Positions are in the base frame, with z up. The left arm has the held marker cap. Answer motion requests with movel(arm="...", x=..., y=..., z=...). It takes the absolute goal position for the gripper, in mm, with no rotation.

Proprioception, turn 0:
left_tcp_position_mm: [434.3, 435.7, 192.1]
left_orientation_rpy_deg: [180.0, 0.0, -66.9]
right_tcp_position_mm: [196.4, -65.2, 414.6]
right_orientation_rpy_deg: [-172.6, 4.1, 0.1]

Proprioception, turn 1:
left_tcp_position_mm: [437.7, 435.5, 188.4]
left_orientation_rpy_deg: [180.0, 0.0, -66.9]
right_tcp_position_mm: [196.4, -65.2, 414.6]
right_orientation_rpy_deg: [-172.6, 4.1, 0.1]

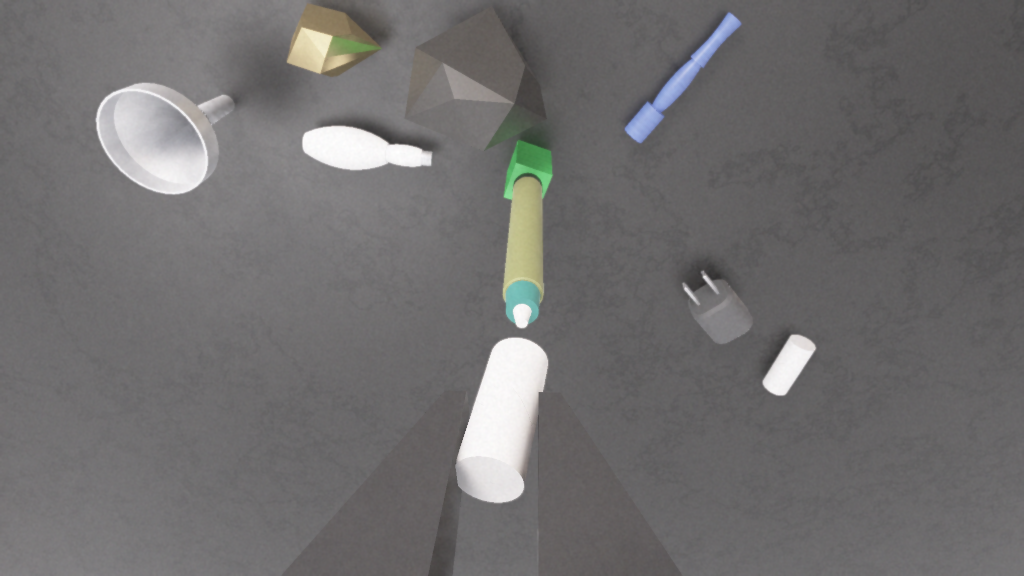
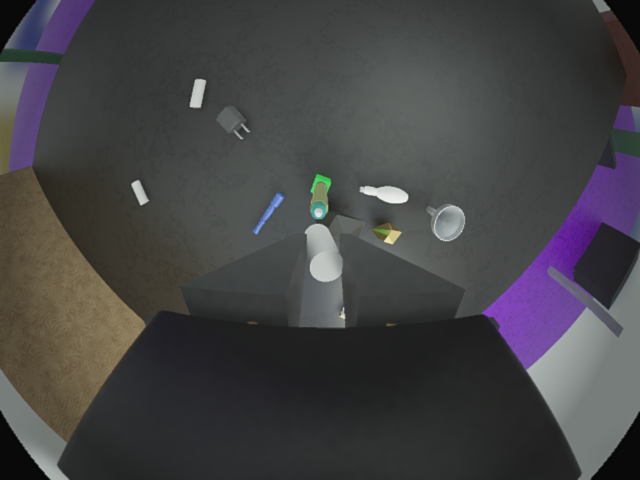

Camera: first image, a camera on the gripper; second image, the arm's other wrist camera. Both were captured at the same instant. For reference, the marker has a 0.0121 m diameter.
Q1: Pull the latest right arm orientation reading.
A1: [-172.6, 4.1, 0.1]

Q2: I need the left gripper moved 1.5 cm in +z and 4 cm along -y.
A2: movel(arm="left", x=437.7, y=395.5, z=203.4)

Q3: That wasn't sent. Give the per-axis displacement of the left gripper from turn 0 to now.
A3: [3.4, -0.2, -3.7]
